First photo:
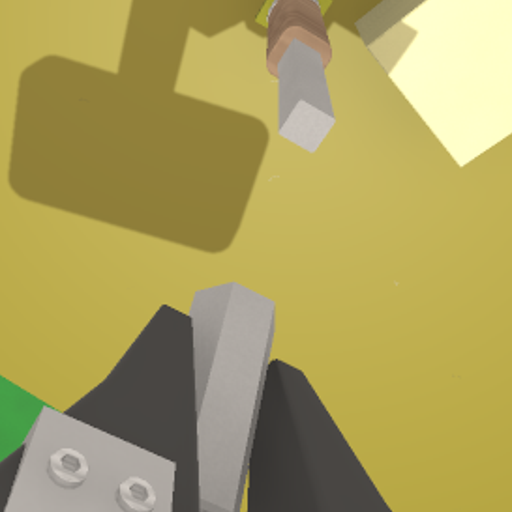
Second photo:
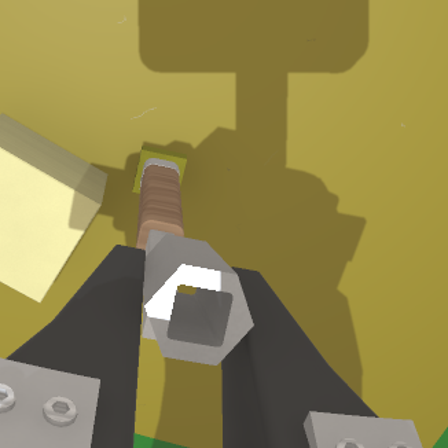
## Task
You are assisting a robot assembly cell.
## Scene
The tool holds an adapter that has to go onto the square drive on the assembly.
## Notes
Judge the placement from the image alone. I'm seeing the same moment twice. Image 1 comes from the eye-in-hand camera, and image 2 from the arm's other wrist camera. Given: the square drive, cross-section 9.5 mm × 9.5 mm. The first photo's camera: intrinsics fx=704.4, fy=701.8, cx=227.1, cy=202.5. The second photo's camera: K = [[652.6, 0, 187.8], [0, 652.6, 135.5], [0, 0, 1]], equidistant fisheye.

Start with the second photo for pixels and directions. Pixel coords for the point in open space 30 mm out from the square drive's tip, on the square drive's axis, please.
x=161, y=390
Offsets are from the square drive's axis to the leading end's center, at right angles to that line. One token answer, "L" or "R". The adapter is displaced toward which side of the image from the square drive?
R
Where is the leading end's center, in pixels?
x=178, y=271
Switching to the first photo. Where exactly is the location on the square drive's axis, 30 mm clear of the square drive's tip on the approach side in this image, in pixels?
x=313, y=182
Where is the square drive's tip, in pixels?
x=306, y=126
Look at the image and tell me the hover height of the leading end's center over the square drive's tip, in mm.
27.4 mm
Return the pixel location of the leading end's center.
x=235, y=310
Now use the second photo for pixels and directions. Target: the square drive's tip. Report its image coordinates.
x=160, y=327
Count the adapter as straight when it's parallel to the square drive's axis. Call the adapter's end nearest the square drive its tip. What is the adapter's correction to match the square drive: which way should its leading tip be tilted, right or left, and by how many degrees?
Right, 3 degrees
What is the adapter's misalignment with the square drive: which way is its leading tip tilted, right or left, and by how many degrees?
Left, 3 degrees
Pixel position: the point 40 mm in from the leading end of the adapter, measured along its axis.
x=197, y=311
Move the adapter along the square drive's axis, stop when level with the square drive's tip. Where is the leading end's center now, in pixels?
x=175, y=223
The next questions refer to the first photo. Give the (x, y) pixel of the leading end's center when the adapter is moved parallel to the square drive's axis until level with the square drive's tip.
x=241, y=245
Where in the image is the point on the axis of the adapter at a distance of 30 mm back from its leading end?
x=203, y=440
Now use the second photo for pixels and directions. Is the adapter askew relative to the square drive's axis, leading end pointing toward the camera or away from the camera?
Away
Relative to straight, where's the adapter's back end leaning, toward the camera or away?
It's leaning toward the camera.
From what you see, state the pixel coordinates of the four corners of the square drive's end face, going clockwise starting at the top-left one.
x=148, y=311, x=179, y=317, x=172, y=342, x=141, y=337
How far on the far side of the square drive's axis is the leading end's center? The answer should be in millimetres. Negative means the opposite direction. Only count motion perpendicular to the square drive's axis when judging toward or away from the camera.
-33.9
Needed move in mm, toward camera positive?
-33.9 mm
